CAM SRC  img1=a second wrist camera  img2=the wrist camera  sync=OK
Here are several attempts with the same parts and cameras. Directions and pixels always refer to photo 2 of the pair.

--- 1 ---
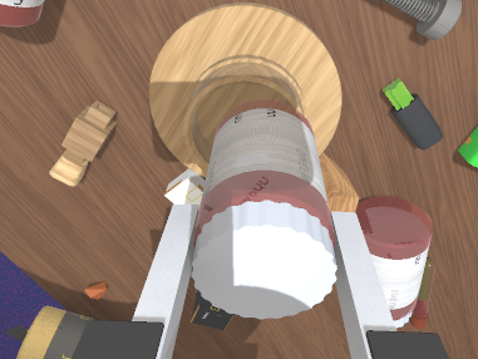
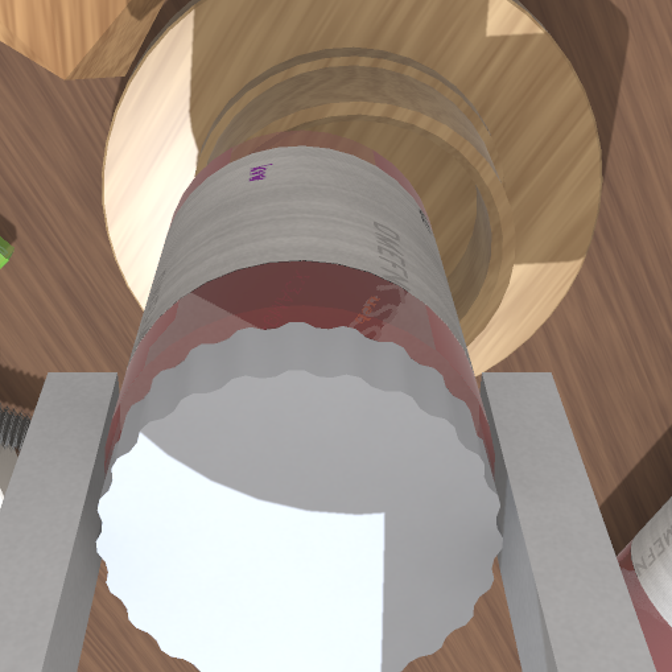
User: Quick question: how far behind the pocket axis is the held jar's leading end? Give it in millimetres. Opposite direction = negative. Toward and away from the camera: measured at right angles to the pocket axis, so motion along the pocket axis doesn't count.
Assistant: -2.9
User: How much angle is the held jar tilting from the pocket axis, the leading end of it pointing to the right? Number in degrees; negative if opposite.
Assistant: 0
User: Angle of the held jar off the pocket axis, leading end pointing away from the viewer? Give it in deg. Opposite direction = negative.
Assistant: 3
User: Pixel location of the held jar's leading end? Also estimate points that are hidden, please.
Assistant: (300, 254)
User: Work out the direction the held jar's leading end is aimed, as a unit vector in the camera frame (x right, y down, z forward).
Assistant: [0.00, -0.43, 0.90]

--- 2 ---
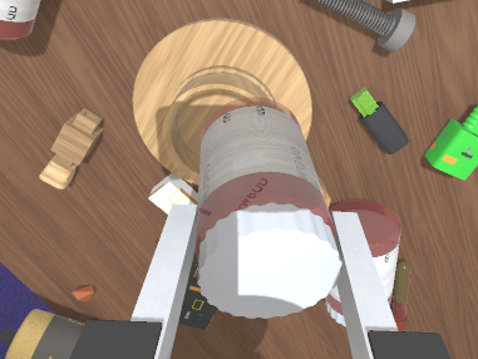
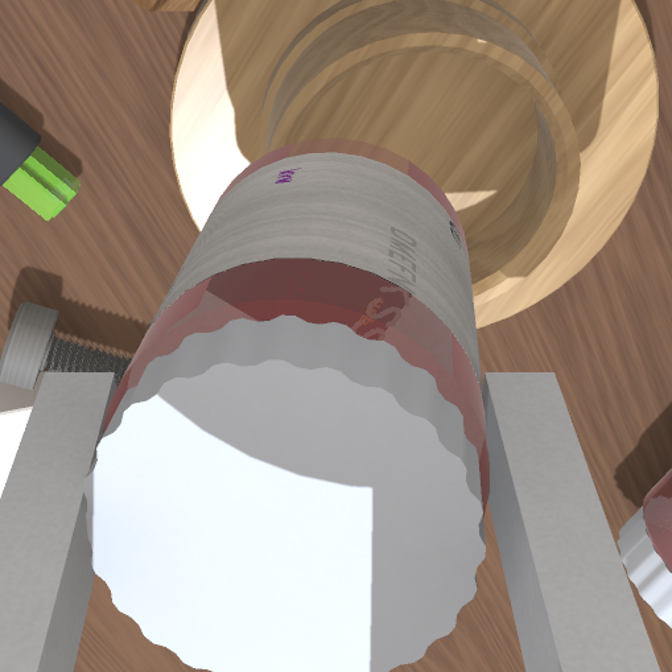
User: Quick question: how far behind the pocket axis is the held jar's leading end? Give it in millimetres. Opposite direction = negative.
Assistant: 5.9
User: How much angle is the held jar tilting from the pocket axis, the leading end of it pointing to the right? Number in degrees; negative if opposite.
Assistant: 5
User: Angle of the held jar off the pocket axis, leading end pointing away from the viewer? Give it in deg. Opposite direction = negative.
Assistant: 8
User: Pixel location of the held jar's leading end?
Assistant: (334, 263)
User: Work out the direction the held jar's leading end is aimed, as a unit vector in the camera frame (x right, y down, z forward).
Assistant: [0.11, -0.41, 0.91]

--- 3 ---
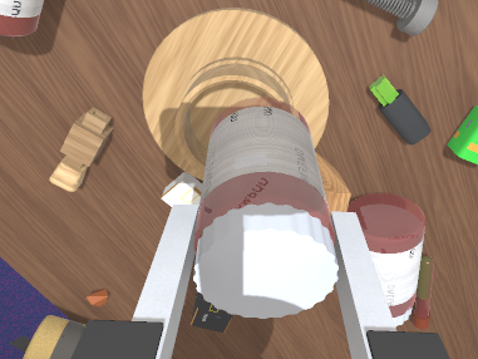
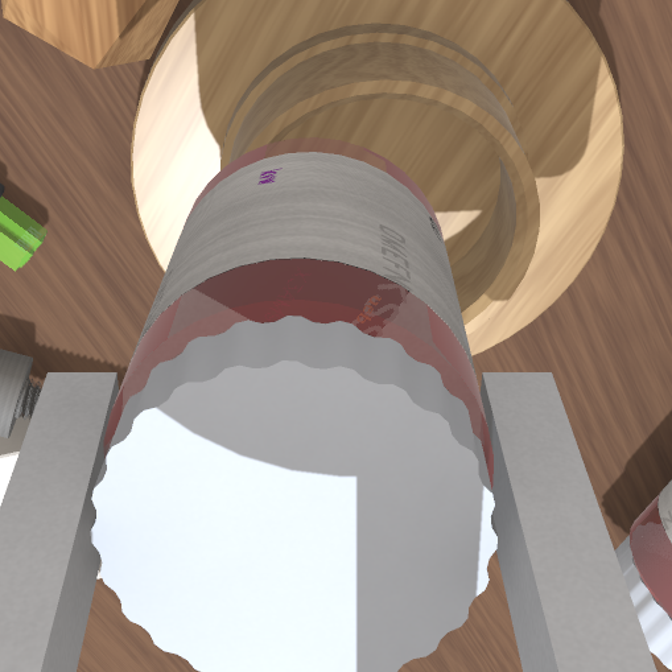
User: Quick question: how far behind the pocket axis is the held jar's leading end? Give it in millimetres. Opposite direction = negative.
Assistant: 0.3
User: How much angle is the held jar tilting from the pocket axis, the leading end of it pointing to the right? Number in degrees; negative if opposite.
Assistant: 2
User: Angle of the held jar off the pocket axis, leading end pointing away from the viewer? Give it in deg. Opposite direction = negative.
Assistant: 7
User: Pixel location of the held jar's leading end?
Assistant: (312, 262)
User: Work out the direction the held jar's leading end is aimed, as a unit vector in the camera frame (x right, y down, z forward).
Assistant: [0.04, -0.41, 0.91]

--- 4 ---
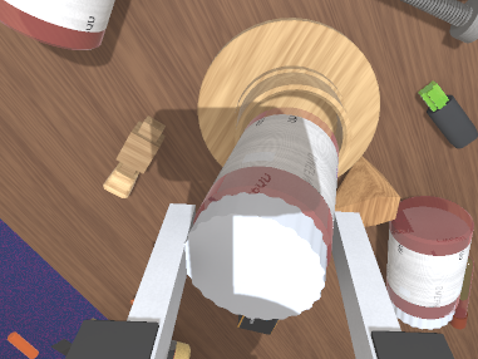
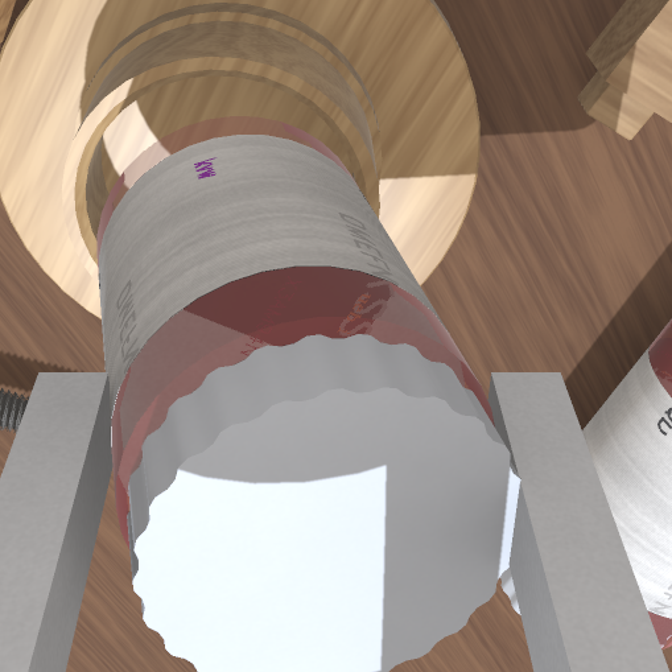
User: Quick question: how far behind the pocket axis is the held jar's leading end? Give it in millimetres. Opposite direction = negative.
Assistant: -0.6
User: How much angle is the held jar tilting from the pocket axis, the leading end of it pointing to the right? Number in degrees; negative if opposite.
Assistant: -11
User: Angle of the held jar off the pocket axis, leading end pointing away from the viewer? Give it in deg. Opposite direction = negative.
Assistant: 3
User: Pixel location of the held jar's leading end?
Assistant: (232, 240)
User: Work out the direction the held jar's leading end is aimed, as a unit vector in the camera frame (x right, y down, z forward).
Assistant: [-0.20, -0.48, 0.85]

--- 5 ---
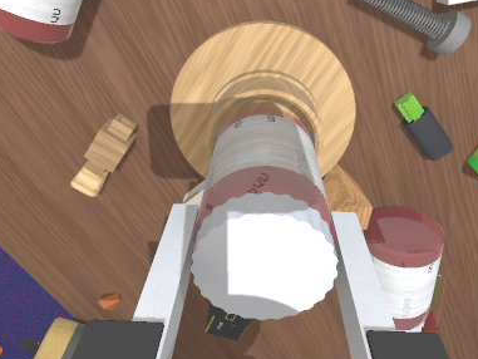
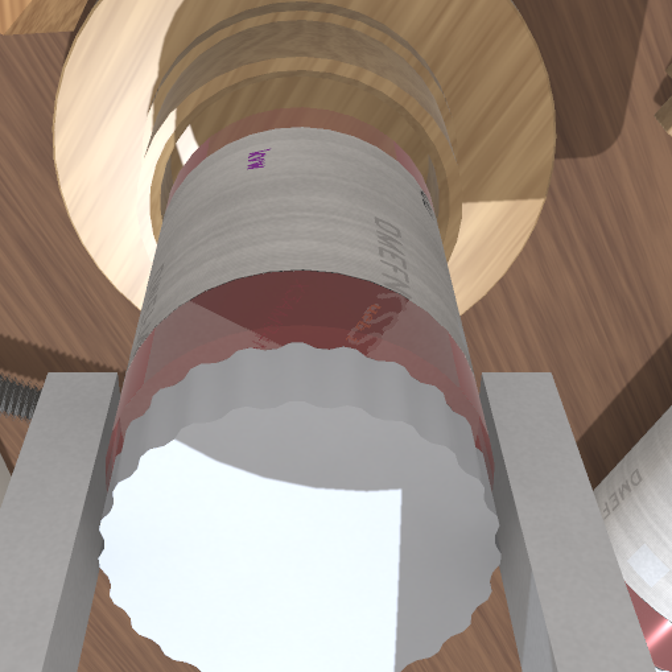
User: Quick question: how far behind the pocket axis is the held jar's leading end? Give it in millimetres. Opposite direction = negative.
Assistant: 0.0
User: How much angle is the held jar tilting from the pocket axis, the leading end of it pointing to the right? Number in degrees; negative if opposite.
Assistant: 0
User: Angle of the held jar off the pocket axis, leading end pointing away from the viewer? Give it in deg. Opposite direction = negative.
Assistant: 0
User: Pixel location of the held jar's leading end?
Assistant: (299, 229)
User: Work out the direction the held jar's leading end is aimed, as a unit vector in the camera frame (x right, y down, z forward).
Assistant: [0.00, -0.52, 0.86]
